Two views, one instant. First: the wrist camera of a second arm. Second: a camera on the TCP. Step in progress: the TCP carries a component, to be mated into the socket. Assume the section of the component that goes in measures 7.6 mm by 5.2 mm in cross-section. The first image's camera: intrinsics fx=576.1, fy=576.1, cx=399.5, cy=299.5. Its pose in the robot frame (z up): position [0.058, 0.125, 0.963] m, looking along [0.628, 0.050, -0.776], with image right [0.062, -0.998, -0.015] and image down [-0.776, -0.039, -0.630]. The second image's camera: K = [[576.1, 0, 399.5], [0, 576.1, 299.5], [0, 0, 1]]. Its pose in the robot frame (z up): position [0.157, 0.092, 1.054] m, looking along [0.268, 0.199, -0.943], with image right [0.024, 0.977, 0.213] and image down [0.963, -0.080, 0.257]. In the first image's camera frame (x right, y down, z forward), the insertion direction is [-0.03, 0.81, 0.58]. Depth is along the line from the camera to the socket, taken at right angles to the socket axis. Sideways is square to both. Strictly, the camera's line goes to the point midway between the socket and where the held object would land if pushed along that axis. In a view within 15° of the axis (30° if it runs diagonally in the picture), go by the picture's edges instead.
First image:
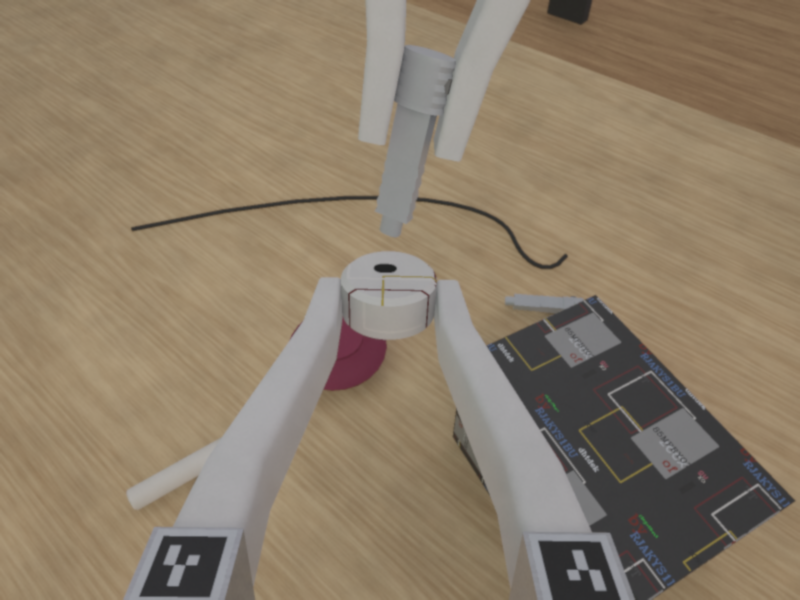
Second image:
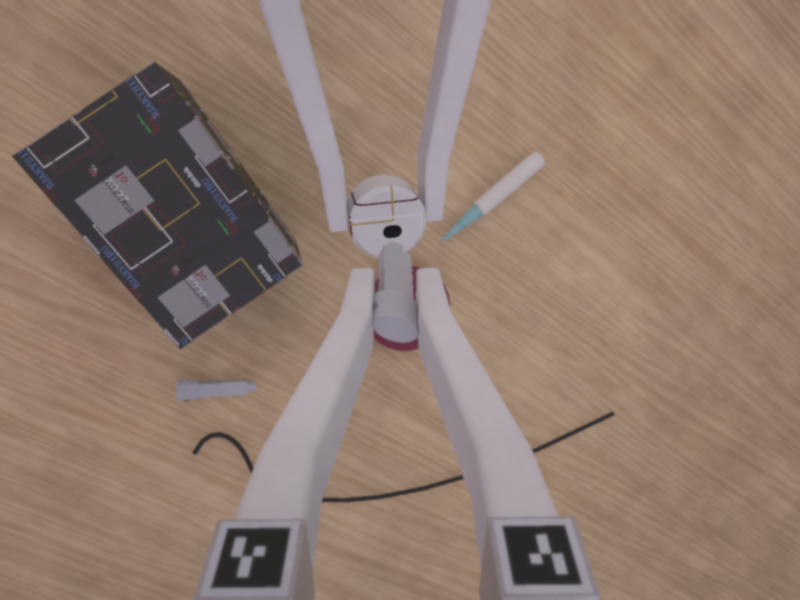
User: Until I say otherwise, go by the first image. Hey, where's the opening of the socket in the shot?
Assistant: x=385, y=268
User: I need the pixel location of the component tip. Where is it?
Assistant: x=389, y=232
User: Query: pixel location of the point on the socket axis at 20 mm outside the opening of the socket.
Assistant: x=386, y=217
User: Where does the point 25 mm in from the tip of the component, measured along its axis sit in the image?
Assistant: x=405, y=164
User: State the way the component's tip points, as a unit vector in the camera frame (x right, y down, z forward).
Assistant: [-0.20, 0.80, 0.57]
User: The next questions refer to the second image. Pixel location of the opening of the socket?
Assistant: x=392, y=231
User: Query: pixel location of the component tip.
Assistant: x=395, y=247
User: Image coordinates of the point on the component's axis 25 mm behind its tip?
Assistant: x=395, y=277
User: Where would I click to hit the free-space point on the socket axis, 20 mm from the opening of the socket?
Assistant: x=401, y=251
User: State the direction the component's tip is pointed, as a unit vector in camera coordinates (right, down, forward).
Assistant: [-0.01, -0.52, 0.85]
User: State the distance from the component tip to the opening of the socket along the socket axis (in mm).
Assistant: 14
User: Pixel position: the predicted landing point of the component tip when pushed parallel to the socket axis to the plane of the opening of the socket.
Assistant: x=389, y=234
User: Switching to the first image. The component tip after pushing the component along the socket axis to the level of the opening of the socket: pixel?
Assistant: x=389, y=266
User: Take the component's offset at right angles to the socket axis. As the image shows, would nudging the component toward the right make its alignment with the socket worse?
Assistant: Yes
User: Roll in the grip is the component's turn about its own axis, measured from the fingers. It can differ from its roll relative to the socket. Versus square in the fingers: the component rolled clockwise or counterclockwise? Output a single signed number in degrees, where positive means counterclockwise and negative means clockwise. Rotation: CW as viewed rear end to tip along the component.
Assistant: -23
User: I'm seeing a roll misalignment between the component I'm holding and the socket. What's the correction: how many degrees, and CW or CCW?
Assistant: 25° CCW
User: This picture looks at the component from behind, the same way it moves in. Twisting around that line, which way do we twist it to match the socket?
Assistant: Counterclockwise.
